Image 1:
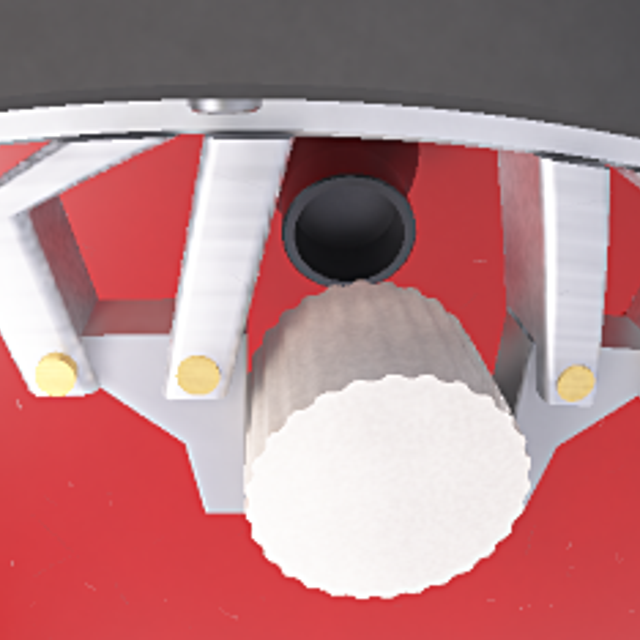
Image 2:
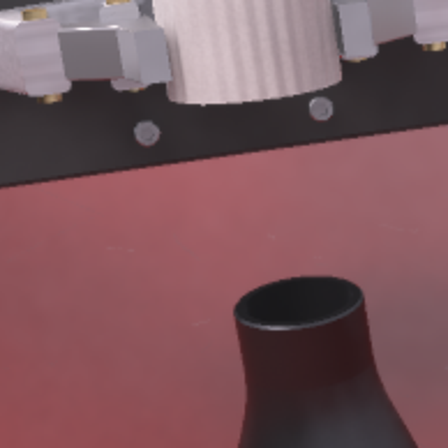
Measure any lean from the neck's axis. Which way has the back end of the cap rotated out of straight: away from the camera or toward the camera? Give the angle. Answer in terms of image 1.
Toward the camera, 10°

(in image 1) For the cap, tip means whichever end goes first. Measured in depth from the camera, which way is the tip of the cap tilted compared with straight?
Away from the camera

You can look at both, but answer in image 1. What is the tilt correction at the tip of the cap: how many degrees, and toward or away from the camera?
10° toward the camera

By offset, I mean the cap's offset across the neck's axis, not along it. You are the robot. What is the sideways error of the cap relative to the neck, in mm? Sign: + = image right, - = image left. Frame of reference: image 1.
-1.1 mm

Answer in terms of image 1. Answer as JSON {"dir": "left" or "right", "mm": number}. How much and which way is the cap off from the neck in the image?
{"dir": "left", "mm": 1.1}

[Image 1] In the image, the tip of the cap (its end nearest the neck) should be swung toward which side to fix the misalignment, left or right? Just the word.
right

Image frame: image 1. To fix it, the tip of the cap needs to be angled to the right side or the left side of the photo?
It needs to be angled to the right side.

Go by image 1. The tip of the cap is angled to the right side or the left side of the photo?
It is angled to the left side.
